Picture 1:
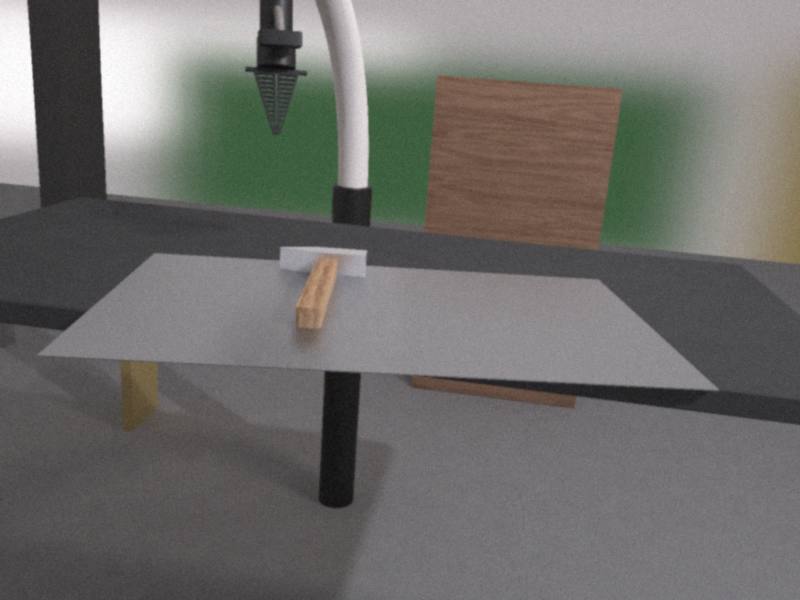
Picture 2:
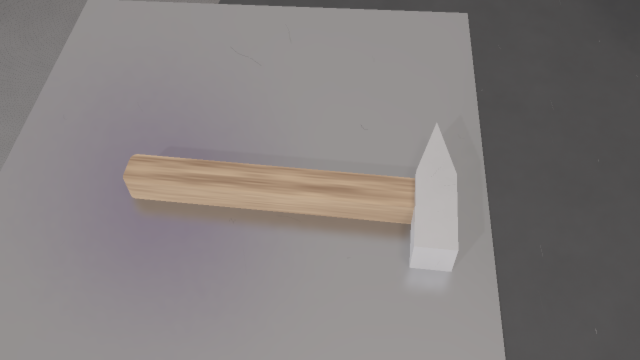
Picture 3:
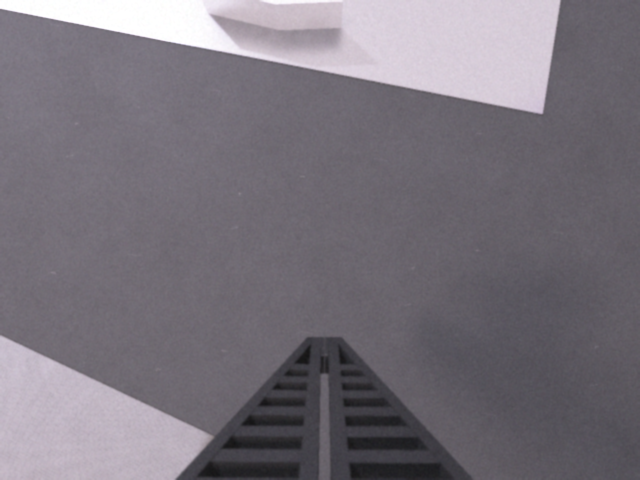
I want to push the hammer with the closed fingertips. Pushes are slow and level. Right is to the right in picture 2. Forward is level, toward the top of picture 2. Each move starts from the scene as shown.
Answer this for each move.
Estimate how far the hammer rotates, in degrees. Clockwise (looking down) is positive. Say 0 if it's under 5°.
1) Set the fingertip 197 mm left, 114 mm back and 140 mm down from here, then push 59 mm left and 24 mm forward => 0
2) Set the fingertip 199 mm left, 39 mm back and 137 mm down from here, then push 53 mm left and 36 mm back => 0
